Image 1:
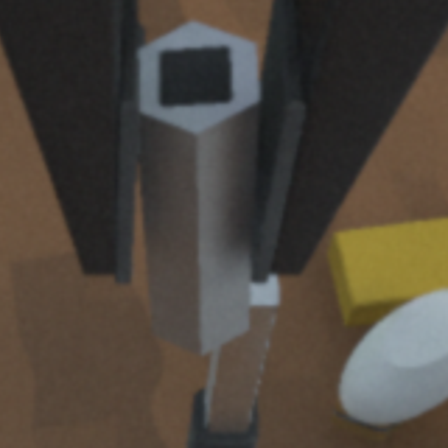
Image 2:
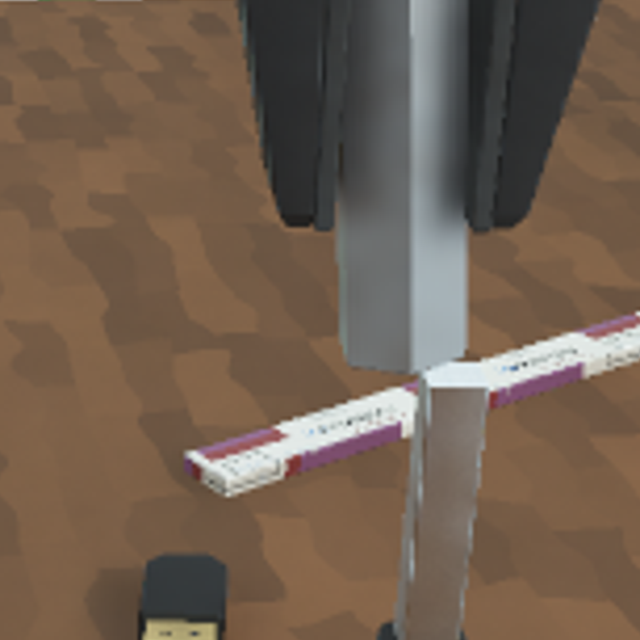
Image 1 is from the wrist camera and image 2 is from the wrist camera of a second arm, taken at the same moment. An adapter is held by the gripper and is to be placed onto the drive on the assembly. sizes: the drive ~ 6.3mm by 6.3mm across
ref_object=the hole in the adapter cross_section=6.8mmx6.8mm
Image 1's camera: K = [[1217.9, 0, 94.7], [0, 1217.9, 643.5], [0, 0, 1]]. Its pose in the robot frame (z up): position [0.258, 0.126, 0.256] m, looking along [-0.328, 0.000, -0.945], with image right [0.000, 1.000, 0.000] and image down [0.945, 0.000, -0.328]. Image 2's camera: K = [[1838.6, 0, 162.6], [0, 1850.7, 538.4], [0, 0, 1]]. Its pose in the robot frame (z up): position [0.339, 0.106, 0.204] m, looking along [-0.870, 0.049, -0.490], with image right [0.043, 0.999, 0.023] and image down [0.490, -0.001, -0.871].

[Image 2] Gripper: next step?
Tilt the adapter's top 5 degrees to the right, pivoting on its lower end. Shift the adapter 5.5 mm to the right and 9.8 mm away from the viewer. Then slide it straight on.

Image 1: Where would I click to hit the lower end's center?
(199, 310)

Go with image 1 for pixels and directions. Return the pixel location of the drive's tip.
(252, 283)

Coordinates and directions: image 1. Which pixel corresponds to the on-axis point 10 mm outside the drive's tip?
(262, 231)

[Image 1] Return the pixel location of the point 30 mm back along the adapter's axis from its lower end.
(196, 124)

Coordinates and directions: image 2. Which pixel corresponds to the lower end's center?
(401, 350)

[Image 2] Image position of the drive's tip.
(454, 375)

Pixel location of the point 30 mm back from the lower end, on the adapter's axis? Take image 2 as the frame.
(399, 42)

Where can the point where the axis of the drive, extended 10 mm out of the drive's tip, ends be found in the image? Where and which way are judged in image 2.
(464, 284)

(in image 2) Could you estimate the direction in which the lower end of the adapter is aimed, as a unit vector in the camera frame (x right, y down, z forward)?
[0.07, 0.87, 0.48]

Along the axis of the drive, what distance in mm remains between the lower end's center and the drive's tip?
6.4 mm

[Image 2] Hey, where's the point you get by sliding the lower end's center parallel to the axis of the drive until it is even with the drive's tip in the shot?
(395, 409)

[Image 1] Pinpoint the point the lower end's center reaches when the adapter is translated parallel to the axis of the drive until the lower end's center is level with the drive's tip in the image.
(195, 340)
